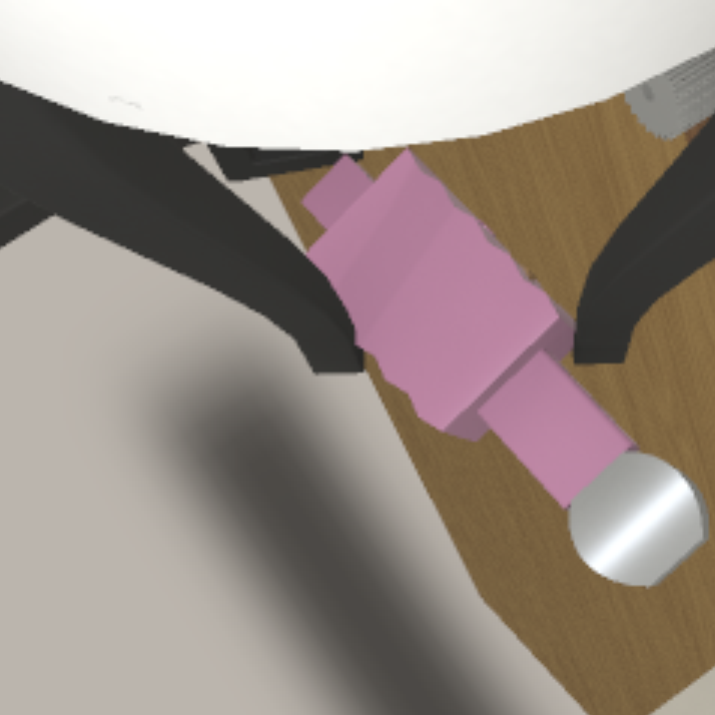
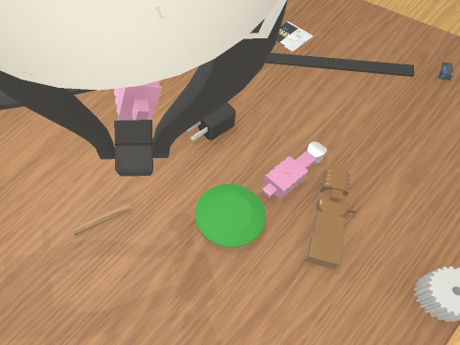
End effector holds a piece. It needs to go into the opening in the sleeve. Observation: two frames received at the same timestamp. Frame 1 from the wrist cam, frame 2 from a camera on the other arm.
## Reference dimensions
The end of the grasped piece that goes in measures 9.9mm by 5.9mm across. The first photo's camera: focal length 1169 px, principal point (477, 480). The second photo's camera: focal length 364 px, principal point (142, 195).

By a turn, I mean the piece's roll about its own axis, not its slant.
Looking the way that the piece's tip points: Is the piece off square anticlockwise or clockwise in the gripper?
anticlockwise

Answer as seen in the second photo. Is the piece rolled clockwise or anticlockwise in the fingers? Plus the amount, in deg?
18.4 deg clockwise
